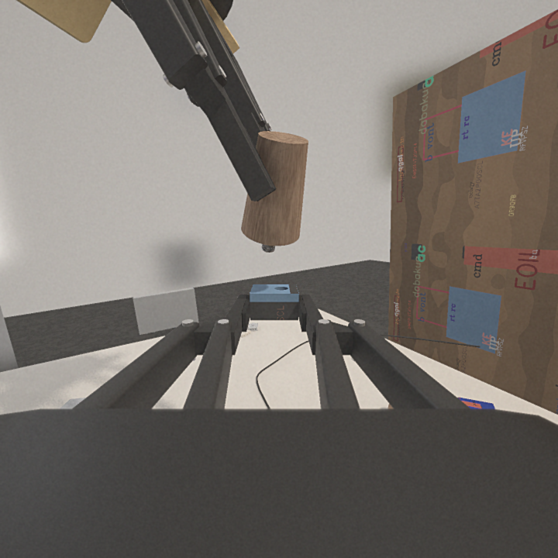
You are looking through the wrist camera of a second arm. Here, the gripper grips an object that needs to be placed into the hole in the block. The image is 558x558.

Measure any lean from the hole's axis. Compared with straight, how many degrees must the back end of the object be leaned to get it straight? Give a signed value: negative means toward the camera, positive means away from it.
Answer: +25°
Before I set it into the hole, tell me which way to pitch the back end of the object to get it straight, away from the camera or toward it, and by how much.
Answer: Away from the camera by 25°
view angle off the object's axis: 59°
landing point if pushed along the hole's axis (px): (268, 289)
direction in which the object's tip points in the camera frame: [-0.14, 0.78, 0.61]
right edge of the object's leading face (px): (274, 250)
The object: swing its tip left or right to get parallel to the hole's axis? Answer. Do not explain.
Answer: right
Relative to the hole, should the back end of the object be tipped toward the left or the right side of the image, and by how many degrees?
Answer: Toward the left side, 8 degrees
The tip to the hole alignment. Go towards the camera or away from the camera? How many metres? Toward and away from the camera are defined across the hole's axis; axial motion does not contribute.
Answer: Unclear from this view: probably between 0.004 m towards and 0.007 m away. I'd look again from closer, or from another side.
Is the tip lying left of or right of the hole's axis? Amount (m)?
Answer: left, 0.008 m
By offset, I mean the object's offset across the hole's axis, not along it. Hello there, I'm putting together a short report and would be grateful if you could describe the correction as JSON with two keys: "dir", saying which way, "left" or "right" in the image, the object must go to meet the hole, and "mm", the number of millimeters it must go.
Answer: {"dir": "right", "mm": 8}
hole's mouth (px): (281, 288)
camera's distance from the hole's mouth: 16.5 cm
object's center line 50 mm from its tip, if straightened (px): (267, 156)
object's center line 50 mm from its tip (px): (280, 158)
